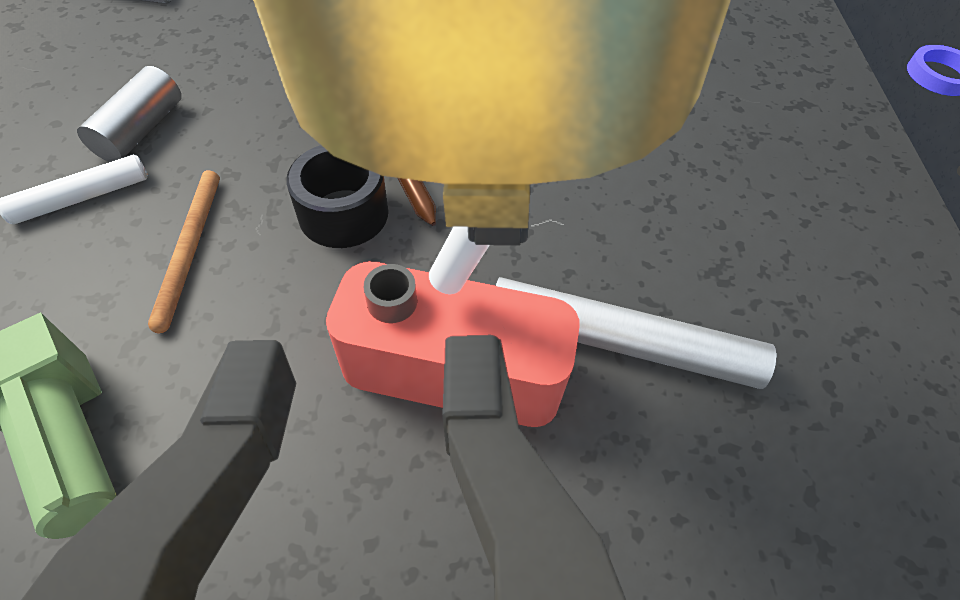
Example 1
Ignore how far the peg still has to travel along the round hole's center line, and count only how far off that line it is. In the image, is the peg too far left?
No

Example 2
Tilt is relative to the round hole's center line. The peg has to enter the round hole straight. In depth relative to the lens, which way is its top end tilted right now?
Toward the lens

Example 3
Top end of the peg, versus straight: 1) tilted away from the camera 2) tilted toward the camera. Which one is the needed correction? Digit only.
1

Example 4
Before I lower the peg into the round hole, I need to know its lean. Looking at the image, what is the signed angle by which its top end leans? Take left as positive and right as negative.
-18°

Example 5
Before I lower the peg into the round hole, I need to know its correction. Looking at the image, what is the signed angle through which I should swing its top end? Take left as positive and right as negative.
18°
